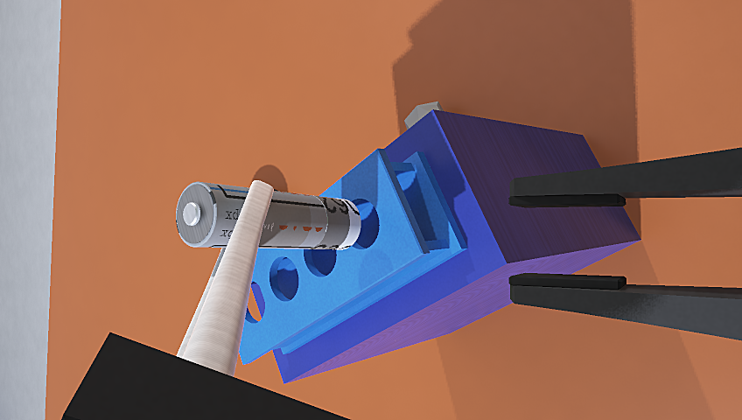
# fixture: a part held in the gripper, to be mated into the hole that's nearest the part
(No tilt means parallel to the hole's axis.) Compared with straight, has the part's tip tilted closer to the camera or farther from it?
Farther from the camera.
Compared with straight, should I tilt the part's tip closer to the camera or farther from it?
Closer to the camera.
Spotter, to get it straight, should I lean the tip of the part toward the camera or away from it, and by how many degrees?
Toward the camera, 5°
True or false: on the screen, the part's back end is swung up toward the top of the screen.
True
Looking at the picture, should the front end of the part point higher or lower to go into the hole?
higher
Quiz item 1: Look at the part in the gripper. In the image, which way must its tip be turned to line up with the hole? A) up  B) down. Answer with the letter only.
A
